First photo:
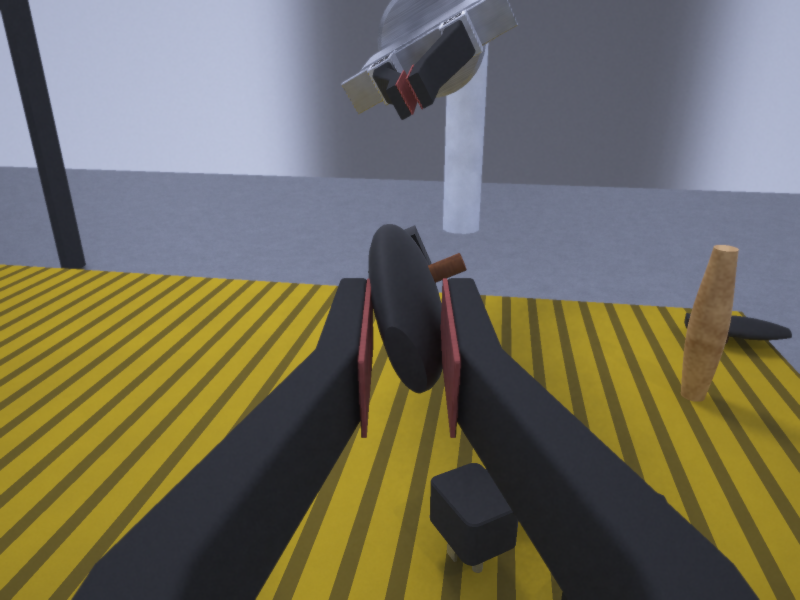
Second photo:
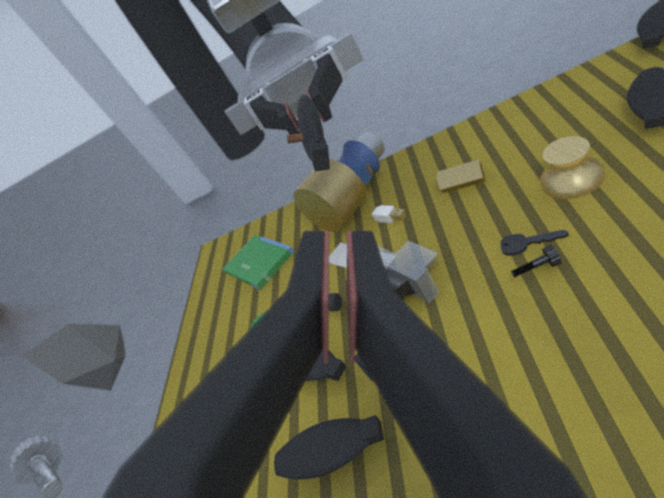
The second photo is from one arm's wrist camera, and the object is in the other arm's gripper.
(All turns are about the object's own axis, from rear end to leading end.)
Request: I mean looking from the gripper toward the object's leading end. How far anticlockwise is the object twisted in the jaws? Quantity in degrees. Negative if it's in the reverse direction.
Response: 24
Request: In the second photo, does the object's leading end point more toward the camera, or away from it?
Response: toward
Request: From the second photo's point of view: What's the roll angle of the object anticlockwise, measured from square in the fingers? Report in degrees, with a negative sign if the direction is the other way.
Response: -24
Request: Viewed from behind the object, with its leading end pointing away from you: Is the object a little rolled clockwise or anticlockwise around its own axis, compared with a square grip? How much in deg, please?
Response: anticlockwise, 24°
